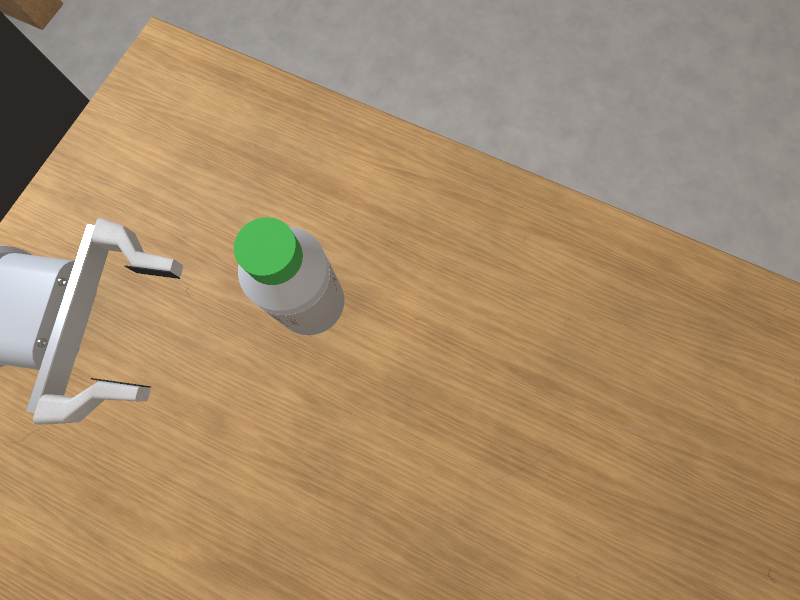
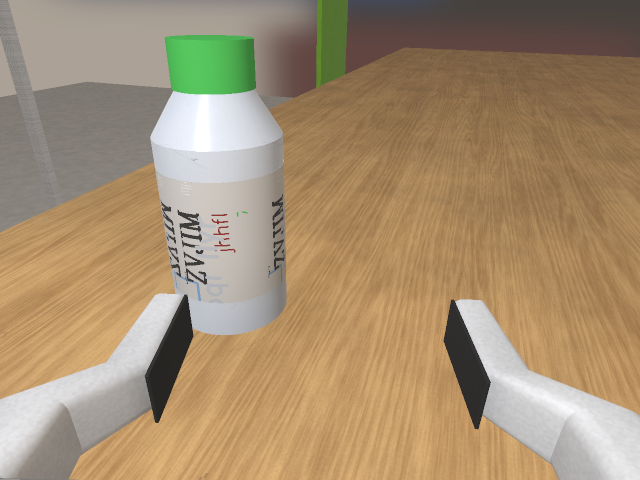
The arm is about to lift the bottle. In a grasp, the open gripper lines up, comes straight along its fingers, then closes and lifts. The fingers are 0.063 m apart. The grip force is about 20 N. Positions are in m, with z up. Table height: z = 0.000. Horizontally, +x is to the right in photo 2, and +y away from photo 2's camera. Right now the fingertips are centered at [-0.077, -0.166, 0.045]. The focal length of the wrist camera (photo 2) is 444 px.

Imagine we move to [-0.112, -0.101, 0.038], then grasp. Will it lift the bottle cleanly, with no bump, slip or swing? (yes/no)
yes

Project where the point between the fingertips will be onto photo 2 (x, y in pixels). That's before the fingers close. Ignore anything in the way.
[227, 227]

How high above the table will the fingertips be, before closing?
0.038 m
